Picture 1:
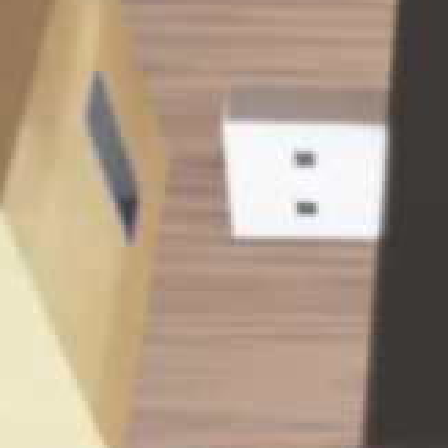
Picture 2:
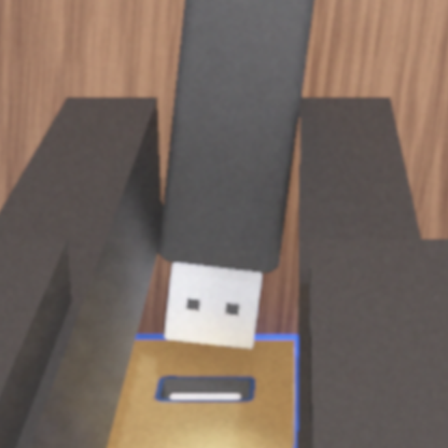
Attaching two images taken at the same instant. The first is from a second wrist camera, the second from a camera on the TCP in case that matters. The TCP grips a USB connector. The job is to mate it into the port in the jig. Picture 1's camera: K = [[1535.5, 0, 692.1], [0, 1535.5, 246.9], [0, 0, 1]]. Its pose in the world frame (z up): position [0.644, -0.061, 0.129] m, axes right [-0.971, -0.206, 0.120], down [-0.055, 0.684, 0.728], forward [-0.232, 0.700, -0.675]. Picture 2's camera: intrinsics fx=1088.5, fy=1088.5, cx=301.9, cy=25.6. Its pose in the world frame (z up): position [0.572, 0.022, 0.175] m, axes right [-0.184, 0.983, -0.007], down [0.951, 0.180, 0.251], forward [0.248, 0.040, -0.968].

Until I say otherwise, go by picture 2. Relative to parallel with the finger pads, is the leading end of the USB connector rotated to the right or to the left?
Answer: Left
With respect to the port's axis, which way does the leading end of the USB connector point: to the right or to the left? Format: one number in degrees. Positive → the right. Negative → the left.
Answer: -7
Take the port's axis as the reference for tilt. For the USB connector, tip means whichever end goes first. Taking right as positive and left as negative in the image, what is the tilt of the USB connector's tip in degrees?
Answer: -7°
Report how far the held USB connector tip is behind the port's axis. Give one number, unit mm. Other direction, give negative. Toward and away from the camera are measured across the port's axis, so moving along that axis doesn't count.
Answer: -0.3
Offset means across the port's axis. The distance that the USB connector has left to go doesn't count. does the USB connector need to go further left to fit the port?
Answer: yes
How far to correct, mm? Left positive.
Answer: 0.7 mm
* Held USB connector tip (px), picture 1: (229,162)
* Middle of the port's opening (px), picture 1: (113,160)
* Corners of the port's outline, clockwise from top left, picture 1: (97,77), (137,195), (129,239), (87,121)
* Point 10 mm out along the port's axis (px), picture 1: (249,151)
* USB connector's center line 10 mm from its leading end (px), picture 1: (364,164)
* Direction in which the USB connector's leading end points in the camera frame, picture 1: [-0.98, -0.01, -0.20]
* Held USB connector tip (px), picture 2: (209,336)
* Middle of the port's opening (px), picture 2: (205,388)
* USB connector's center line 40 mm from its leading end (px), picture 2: (242,58)
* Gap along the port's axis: 8.4 mm
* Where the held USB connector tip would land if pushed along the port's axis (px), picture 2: (210,389)
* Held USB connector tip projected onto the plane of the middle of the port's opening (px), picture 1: (116,169)
